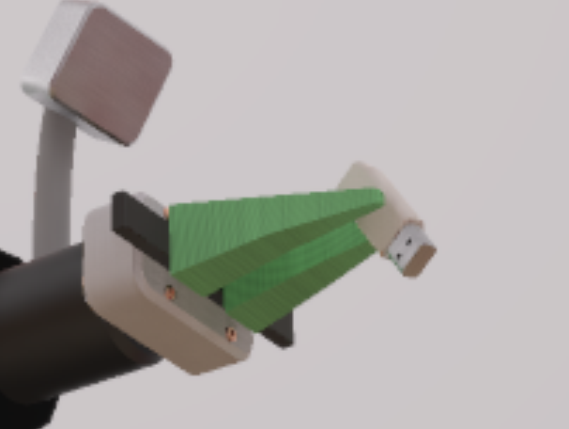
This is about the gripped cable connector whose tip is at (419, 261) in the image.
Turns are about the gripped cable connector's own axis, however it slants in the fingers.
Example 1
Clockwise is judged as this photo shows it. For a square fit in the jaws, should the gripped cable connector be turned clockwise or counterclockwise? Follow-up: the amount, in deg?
15.6° clockwise
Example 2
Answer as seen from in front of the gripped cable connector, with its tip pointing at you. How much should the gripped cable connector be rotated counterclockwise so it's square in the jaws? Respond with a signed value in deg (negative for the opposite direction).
-15.6
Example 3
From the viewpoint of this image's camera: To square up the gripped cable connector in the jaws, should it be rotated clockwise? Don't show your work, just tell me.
Yes
